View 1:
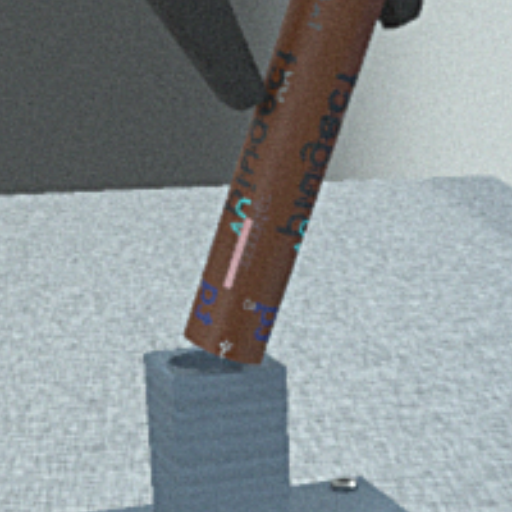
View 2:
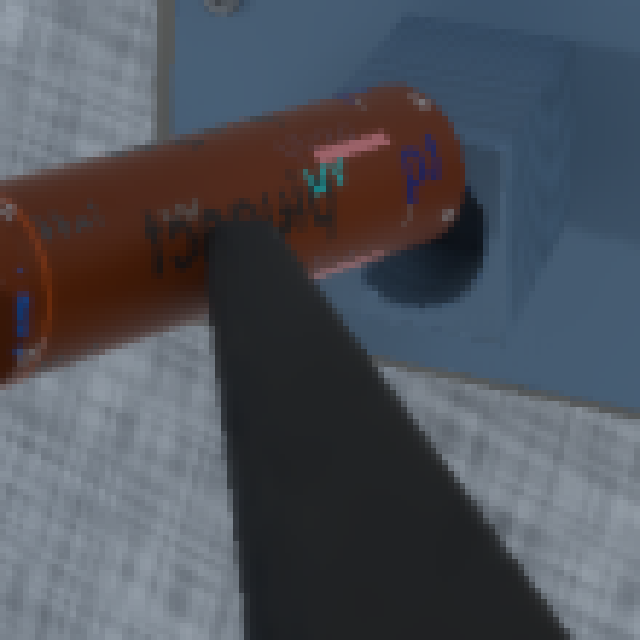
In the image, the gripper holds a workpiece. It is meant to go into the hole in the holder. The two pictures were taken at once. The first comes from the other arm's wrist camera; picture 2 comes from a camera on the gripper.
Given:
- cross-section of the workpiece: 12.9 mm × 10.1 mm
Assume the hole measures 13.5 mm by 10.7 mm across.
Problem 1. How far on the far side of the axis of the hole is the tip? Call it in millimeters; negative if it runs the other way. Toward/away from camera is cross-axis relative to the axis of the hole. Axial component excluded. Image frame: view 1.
-6.4
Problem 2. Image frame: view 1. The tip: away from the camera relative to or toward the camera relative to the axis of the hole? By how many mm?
6.4 mm toward
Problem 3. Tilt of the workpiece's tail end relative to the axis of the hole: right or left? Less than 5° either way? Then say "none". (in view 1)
right
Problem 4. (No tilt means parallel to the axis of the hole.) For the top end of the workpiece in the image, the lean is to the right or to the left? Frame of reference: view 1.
right
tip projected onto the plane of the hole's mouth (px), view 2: (410, 151)
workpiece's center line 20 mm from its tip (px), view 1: (270, 212)
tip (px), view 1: (226, 347)
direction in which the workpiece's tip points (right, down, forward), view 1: [-0.32, 0.88, 0.36]
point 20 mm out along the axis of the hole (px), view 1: (207, 219)
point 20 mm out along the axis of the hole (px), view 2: (344, 326)
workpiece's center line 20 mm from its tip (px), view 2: (260, 204)
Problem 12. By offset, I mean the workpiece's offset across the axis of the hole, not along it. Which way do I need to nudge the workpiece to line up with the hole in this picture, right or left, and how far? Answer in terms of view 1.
Left, 1.9 mm
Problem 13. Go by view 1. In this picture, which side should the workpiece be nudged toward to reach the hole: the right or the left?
It should be nudged toward the left.
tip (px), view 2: (401, 163)
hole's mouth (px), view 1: (213, 357)
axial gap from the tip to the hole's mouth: 2.9 mm
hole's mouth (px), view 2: (409, 228)
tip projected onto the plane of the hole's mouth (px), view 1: (226, 367)
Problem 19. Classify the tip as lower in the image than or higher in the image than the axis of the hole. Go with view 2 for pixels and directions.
higher
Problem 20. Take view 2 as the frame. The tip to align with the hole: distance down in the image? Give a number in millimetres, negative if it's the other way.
6.7
